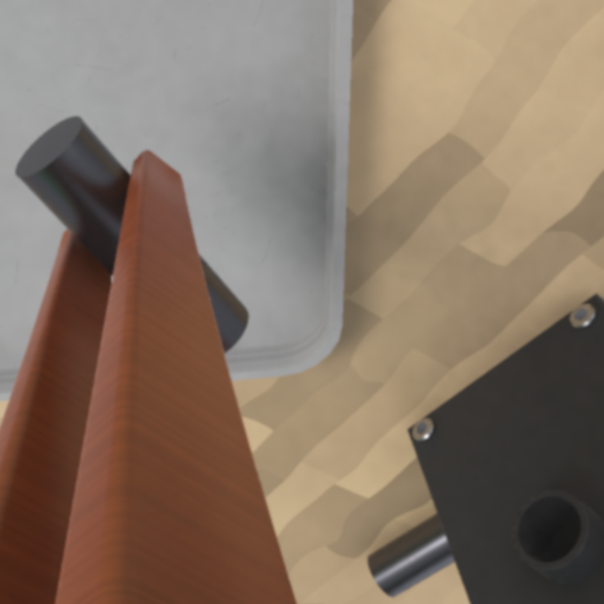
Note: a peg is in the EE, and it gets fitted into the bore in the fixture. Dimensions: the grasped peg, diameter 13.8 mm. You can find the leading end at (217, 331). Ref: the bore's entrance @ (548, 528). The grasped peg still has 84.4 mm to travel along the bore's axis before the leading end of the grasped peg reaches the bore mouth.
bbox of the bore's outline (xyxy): [518, 496, 580, 562]
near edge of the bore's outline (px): (574, 546)
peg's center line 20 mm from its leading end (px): (152, 260)
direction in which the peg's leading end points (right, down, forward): [0.59, 0.67, 0.46]
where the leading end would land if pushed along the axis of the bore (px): (494, 522)
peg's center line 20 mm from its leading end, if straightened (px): (134, 274)
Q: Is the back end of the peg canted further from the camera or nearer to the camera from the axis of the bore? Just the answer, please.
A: nearer
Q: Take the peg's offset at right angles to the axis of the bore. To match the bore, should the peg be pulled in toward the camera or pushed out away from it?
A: Pulled in
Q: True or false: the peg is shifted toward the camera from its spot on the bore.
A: False
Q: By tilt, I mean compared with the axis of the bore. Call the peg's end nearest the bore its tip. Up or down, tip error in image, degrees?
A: Down 11°
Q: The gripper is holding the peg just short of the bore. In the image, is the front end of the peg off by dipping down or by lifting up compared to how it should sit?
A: down
